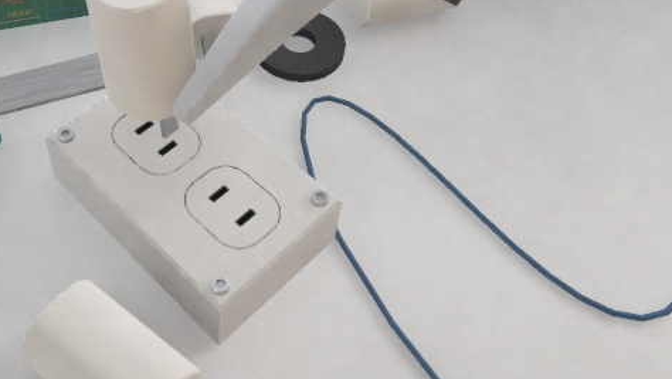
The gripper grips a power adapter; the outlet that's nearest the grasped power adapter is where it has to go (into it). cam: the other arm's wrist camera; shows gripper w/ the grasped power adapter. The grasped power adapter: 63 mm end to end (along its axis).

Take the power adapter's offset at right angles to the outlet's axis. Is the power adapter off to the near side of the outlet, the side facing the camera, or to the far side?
near

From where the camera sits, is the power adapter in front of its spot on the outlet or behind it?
in front

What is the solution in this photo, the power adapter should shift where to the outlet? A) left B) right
A

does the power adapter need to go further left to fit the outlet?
yes

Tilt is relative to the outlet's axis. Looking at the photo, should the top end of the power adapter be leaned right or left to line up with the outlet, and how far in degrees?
Right, 4°

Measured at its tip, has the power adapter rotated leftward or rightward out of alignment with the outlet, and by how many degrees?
Rightward, 4°

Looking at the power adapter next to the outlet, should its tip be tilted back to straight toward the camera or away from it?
Its tip should be tilted back away from the camera.

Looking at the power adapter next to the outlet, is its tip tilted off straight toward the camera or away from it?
Its tip is tilted off toward the camera.
